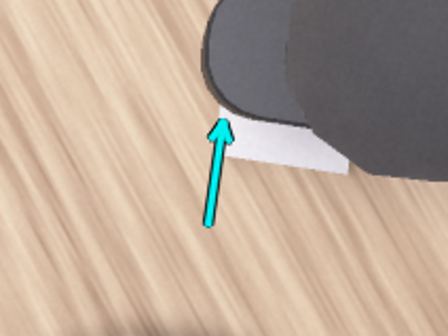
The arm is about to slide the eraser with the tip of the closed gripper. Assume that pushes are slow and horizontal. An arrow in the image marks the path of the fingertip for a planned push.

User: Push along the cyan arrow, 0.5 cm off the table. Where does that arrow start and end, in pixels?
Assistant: From [208, 223] to [223, 122]

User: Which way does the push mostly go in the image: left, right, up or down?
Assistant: up

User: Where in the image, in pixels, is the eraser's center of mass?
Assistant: [282, 137]

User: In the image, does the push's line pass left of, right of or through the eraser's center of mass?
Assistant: Left of it

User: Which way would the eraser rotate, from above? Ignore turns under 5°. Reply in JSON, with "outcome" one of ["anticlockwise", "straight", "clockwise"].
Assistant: {"outcome": "clockwise"}
